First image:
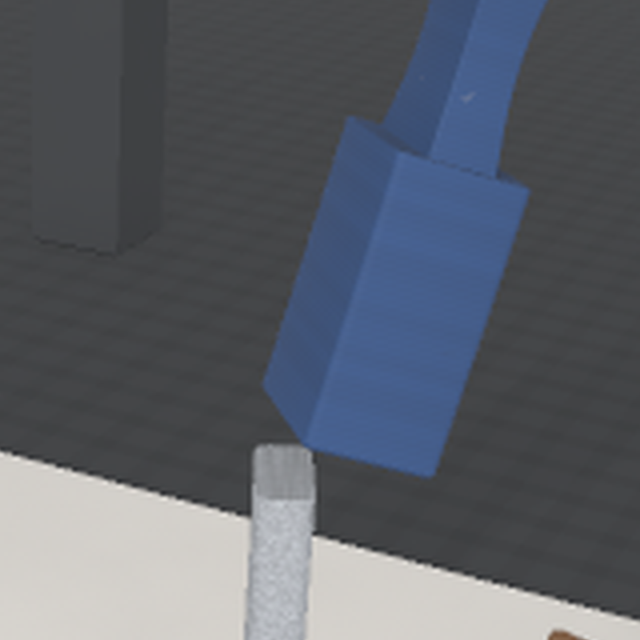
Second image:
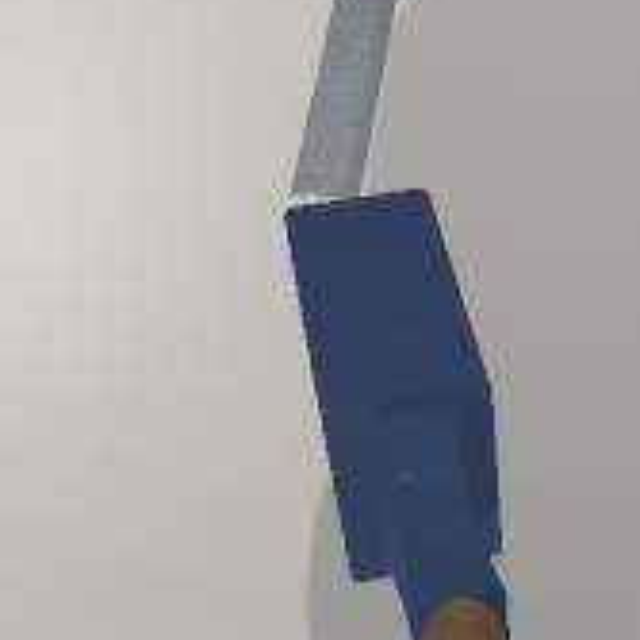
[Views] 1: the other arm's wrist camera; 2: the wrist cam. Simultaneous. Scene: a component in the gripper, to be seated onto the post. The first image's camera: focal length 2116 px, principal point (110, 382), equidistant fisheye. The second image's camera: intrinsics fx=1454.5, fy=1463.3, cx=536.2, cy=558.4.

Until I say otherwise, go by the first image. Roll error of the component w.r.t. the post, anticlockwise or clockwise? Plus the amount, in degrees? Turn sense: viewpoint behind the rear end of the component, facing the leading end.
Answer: 9° anticlockwise
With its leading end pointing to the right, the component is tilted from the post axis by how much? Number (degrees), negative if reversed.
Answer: -14
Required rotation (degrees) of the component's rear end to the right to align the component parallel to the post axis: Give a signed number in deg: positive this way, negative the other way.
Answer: -14
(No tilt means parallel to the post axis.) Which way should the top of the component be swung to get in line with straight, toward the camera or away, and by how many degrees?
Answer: Toward the camera, 11°
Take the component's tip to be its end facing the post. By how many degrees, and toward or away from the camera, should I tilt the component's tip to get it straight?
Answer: 11 degrees, away from the camera.
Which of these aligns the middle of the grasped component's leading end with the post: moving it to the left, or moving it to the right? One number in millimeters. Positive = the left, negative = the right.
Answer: 4
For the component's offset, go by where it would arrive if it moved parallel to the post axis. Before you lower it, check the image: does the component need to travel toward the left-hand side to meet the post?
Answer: Yes
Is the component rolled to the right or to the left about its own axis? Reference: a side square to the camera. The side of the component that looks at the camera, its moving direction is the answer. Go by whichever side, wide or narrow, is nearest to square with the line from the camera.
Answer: Right
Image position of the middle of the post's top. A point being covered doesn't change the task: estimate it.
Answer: (284, 472)
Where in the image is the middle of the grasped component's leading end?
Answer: (344, 432)
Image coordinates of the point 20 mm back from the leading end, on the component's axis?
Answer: (426, 182)
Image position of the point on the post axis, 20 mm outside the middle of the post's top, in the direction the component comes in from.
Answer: (299, 225)
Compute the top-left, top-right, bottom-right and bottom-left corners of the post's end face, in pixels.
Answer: (254, 444), (311, 446), (316, 501), (256, 499)
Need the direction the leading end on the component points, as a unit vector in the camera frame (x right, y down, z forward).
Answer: [-0.28, 0.93, 0.24]
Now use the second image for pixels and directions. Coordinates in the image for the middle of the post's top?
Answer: (316, 244)
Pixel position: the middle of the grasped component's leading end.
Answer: (367, 284)
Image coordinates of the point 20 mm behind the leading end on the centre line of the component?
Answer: (412, 462)
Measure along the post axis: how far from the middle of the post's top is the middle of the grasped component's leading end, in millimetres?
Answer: 4 mm
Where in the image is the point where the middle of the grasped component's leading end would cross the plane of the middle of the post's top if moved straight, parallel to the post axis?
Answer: (373, 252)
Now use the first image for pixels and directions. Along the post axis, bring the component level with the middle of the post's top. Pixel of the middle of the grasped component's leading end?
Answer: (341, 474)
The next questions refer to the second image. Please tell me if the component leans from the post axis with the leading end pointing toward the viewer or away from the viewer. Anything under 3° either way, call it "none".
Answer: Away
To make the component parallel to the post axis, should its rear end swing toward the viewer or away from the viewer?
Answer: Away
